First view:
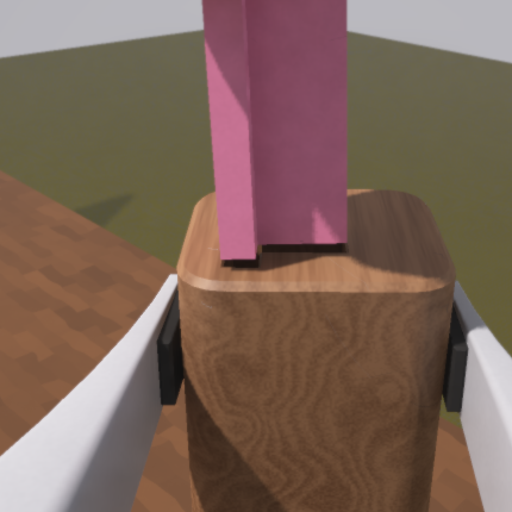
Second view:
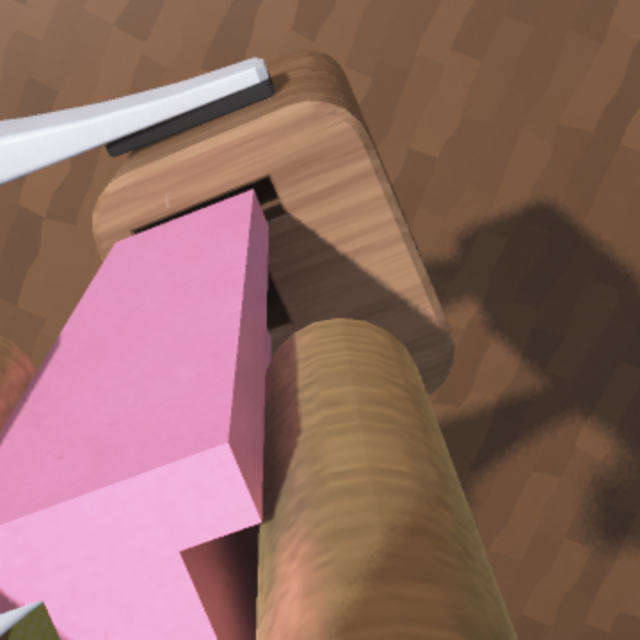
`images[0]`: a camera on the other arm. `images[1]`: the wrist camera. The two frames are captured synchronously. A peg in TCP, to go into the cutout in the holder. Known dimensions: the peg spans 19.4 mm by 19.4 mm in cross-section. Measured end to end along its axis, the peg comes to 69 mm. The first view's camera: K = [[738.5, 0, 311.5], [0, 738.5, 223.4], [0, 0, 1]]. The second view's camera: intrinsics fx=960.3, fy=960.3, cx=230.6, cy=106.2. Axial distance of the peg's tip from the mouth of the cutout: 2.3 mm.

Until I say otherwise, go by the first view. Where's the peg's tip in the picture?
(286, 232)
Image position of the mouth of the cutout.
(286, 239)
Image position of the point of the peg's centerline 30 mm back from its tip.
(280, 47)
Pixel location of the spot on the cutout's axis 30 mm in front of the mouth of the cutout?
(287, 60)
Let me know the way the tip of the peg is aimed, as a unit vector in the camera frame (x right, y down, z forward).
[0.02, 0.92, 0.39]
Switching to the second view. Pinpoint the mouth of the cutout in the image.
(230, 270)
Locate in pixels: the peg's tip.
(212, 283)
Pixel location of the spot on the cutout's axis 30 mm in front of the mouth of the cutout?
(211, 371)
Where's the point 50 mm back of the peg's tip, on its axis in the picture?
(171, 479)
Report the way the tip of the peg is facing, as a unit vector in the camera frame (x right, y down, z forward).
[0.04, -0.13, 0.99]
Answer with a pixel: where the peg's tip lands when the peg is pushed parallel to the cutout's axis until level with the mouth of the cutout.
(213, 277)
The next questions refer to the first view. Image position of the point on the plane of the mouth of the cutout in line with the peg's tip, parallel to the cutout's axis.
(286, 245)
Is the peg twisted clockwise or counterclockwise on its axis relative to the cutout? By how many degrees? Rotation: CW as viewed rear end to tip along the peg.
clockwise, 1°
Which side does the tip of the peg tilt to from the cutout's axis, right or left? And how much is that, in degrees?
right, 2°
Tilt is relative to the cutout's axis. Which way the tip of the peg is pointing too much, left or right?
It points too much to the right.
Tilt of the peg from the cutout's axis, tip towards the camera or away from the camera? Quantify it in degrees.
towards, 2°
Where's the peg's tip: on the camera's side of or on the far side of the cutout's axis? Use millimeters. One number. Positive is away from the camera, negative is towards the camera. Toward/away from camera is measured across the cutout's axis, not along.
-2.4
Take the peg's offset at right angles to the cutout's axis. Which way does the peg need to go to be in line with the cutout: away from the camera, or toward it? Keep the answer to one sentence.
It needs to go away from the camera.
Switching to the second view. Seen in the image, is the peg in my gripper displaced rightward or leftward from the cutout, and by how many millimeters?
Leftward, 2.0 mm
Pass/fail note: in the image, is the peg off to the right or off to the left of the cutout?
Off to the left
